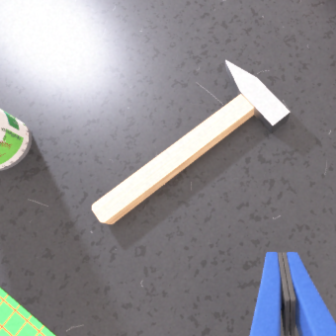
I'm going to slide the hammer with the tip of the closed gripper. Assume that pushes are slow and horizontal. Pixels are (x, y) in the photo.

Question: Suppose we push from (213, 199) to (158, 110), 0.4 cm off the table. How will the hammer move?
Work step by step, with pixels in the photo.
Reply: In the photo, it goes mostly up.
The center of mass is at (249, 105).
The push's line passes left of the center of mass.
Pushing up, left of the center of mass, turns it clockwise.
Answer: It slides, and turns clockwise by about 40° (seen from above).
